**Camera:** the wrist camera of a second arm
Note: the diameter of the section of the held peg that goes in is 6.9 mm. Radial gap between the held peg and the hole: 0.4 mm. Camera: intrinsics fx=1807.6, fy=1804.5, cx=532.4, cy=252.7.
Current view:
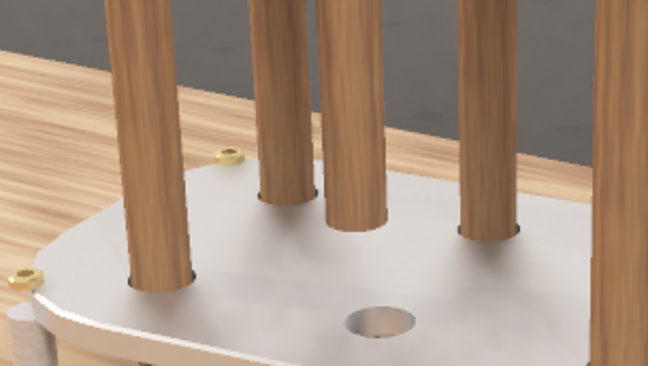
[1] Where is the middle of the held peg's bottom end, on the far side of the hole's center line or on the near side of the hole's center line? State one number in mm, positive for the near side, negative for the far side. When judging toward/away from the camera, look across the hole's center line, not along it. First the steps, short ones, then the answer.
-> Bottom at (356,220), hole at (380,321)
Gap along the axis ≈ 8.0 mm
Pushed straight in, it lands at (359,284)
Its miss has a component of 37.9 px to the far side
Scale that way ≈ 3.86 px/mm
Offset = 37.9 / 3.86 = 9.8 mm
Answer: -9.8
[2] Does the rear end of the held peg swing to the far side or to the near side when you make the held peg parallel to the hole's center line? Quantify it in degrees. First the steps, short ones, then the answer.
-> Bottom at (356,220)
20 mm back along its center line: (350,48)
If it were straight, that would be at (349,47)
The difference has a component of 0.5 px to the near side
At about 2.8 px/mm, that's 0.5 / 2.8 = 0.2 mm
Its rear end leans asin(0.2 / 20) = 1° that way, so its bottom points to the far side
Answer: far side, 1 degree
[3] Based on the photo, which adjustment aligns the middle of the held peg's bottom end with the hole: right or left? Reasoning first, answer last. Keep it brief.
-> Bottom at (356,220), hole at (380,321)
Gap along the axis ≈ 8.0 mm
Pushed straight in, it lands at (359,284)
Its miss has a component of 19.6 px left
Scale that way ≈ 9.07 px/mm
Offset = 19.6 / 9.07 = 2.2 mm
Answer: right
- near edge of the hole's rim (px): (381,337)
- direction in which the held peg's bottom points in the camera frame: [-0.01, 0.91, 0.41]
